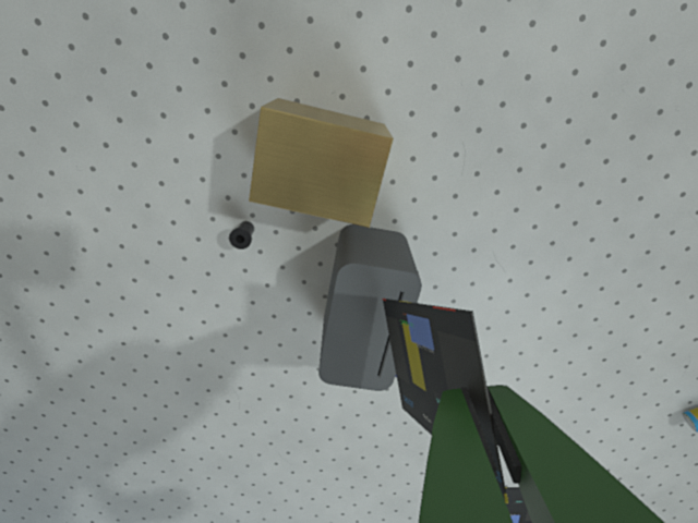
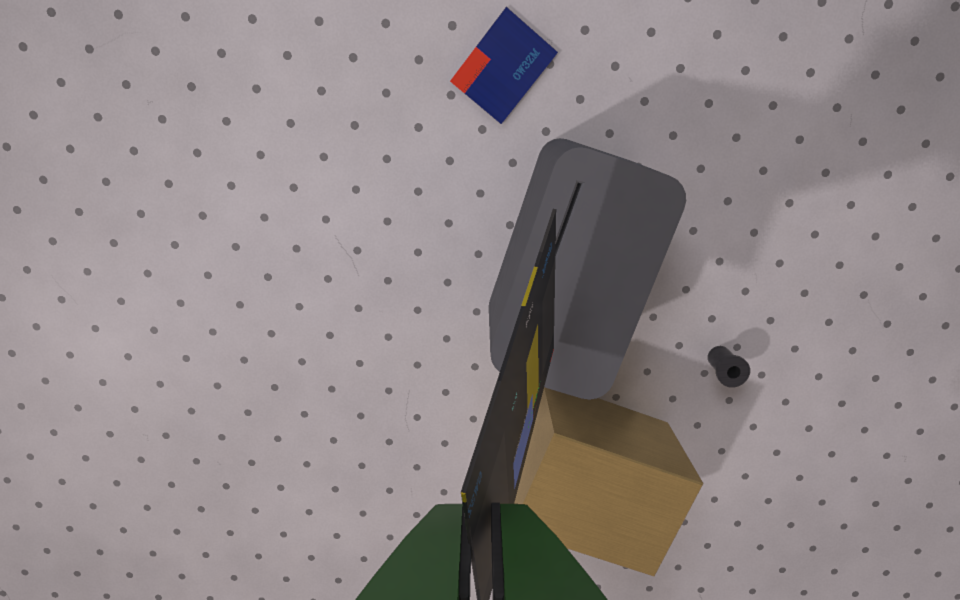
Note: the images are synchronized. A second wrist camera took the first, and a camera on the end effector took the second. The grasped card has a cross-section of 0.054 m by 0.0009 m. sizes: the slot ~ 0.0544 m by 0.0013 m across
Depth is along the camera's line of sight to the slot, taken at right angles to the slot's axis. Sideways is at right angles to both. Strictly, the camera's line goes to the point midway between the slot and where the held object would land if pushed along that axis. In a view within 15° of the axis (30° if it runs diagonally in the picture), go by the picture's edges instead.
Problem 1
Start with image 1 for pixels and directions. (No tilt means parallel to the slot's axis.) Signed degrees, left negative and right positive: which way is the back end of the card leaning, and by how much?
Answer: +16°
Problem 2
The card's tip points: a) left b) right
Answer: a
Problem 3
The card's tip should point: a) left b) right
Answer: b
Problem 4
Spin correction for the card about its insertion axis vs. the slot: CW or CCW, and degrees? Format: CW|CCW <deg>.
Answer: CW 18
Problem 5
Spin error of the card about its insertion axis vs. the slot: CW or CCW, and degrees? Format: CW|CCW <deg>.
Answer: CCW 18
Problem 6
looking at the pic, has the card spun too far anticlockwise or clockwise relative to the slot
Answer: anticlockwise
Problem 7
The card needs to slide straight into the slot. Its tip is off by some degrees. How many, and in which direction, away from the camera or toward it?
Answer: 27 degrees, away from the camera.
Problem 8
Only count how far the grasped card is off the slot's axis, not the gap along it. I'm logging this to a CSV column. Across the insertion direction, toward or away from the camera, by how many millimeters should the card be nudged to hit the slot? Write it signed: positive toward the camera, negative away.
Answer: -1.7
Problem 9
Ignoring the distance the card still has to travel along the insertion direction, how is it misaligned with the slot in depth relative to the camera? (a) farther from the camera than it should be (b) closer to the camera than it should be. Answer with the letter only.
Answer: b
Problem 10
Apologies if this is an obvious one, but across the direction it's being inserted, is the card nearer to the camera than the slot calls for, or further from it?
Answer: nearer
